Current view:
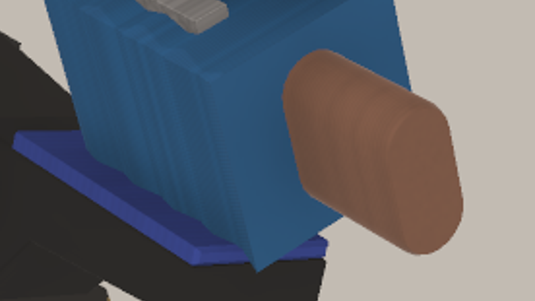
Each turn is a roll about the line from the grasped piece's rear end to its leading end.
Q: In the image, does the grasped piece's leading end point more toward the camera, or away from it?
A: Toward
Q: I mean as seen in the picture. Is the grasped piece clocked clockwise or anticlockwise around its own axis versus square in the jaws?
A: Anticlockwise
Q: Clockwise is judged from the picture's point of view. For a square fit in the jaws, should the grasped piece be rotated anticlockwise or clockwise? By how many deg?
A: Clockwise, 30 degrees
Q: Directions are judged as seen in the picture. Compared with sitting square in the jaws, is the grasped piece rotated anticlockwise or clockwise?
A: Anticlockwise
